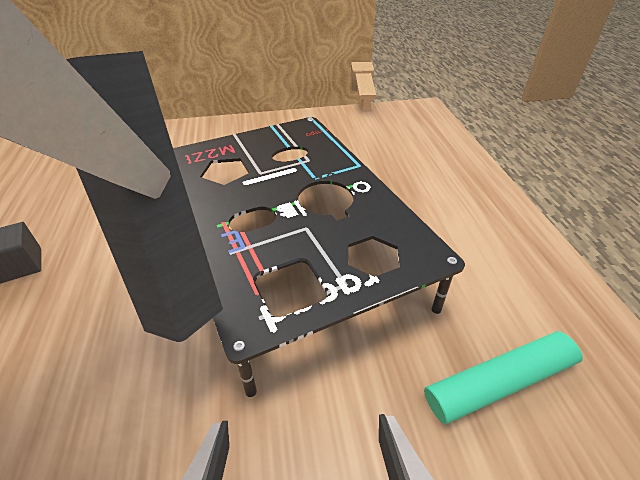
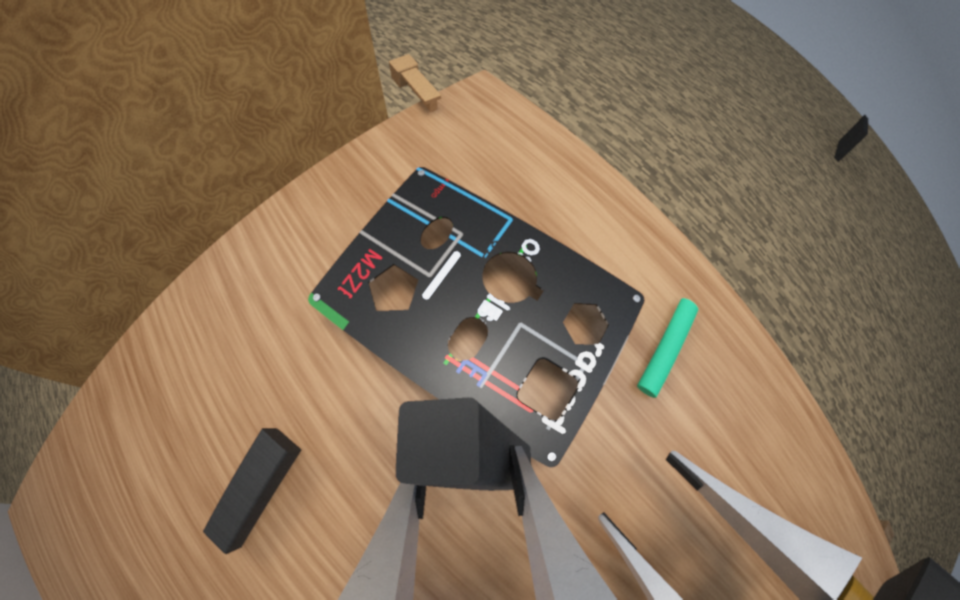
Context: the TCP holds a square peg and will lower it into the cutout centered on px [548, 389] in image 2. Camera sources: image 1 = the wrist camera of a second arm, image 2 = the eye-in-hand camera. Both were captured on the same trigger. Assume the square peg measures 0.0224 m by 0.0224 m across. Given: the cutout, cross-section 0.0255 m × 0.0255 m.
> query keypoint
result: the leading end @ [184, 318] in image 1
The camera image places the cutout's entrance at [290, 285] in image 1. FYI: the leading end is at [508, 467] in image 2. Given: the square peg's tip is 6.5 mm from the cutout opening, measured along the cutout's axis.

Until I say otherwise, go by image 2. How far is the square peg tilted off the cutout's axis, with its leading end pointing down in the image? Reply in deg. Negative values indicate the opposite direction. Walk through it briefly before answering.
Leading end at [508, 467]
50 mm back along its center line: [479, 457]
If it were straight, that would be at [523, 484]
The difference has a component of 26.7 px up in the image
At about 2.75 px/mm, that's 26.7 / 2.75 = 9.7 mm
Its back end leans asin(9.7 / 50) = 11° that way, so its leading end points down in the image
Answer: +11
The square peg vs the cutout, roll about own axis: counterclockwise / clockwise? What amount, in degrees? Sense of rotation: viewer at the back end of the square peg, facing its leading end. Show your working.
Across its leading end, its midline runs from [507, 445] to [508, 490]
Matched to the cutout, that would run from [520, 448] to [495, 486]
So it's rolled about 35° counterclockwise
Answer: counterclockwise, 35°
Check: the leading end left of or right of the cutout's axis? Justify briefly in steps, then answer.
Leading end at [508, 467], cutout at [548, 389]
Gap along the axis ≈ 6.5 mm
Pushed straight in, it lands at [506, 465]
Its miss has a component of 43.5 px left
Scale that way ≈ 1.97 px/mm
Offset = 43.5 / 1.97 = 22.1 mm
Answer: left
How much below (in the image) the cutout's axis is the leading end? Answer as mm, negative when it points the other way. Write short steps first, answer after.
Leading end at [508, 467], cutout at [548, 389]
Gap along the axis ≈ 6.5 mm
Pushed straight in, it lands at [506, 465]
Its miss has a component of 75.6 px down in the image
Scale that way ≈ 1.96 px/mm
Offset = 75.6 / 1.96 = 38.6 mm
Answer: +38.6
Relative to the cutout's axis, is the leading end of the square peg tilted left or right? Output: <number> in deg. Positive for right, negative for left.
+18
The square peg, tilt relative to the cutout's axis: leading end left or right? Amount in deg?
right, 18°
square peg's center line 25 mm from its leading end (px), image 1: [162, 260]
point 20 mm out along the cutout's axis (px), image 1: [287, 252]
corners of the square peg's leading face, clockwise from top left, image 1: [141, 330], [186, 298], [225, 307], [181, 343]
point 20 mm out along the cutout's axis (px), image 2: [558, 385]
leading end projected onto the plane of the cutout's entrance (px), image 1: [187, 328]
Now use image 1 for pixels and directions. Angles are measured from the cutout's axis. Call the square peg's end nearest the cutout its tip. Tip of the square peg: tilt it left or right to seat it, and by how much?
Left by 3°
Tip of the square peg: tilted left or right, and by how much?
Right by 3°
